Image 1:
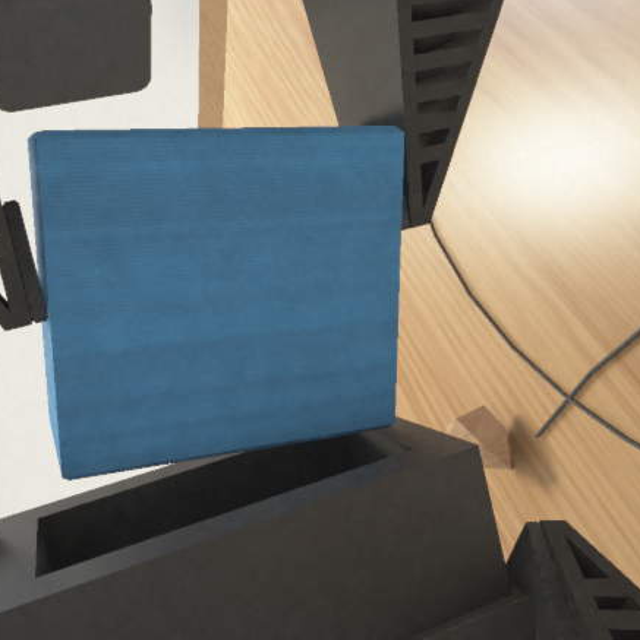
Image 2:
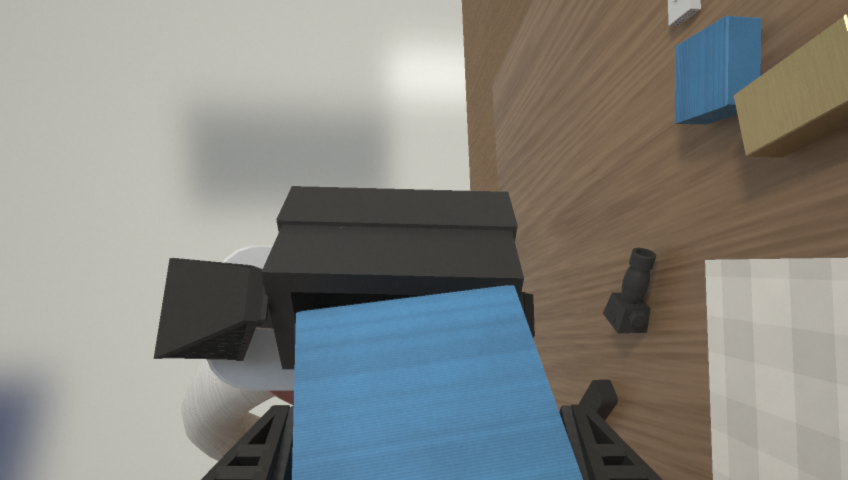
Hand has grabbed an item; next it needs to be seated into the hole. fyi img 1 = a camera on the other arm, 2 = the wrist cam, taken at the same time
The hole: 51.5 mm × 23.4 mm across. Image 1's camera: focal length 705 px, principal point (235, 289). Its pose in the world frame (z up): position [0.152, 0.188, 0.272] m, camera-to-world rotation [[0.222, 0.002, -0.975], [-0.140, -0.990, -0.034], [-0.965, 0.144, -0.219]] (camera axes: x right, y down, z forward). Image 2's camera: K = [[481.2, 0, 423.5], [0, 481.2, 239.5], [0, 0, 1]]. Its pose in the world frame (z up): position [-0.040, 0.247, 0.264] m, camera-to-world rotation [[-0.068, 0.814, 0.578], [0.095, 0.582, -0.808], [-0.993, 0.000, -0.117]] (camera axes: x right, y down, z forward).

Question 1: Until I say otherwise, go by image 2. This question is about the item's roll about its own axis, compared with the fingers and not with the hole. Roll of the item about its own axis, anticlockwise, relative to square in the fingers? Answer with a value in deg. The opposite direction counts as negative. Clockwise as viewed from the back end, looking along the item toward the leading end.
-1.0
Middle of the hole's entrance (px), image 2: (393, 327)
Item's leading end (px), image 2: (408, 321)
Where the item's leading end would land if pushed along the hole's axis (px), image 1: (227, 463)
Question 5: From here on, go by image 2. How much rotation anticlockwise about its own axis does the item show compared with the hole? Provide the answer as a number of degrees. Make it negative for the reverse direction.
+2.2
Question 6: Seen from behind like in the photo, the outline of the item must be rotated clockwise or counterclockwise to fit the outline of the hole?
clockwise
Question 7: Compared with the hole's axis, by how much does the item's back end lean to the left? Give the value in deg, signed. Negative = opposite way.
-10.1
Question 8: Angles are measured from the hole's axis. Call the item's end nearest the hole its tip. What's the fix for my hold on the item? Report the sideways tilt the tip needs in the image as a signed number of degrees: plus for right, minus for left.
10.1°
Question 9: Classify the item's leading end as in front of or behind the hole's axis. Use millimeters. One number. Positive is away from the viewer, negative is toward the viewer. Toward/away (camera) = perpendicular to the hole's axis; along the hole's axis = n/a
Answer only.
-8.5
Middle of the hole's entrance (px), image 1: (216, 485)
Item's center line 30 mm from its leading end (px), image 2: (428, 446)
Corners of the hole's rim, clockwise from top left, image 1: (37, 518), (344, 419), (413, 448), (35, 578)
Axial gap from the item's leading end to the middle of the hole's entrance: 6.0 mm
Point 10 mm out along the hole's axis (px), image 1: (200, 418)
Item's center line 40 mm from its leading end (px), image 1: (212, 168)
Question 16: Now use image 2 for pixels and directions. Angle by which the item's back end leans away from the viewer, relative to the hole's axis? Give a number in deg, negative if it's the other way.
+11.6
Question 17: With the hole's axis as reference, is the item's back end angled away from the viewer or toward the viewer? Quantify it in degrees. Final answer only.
Away, 11.6°
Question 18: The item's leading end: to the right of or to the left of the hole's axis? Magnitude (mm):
Right, 3.6 mm
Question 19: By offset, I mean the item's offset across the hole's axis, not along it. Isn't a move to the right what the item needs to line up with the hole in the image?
No
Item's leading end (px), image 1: (218, 426)
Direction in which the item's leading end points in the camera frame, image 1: [0.02, 0.98, 0.21]
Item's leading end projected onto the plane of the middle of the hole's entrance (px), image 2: (408, 304)
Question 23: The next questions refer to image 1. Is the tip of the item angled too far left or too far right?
Too far left
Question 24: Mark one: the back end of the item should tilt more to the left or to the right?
left
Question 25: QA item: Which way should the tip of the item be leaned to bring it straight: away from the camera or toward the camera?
The tip should be leaned 10.2° toward the camera.
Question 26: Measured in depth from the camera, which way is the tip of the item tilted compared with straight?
Away from the camera
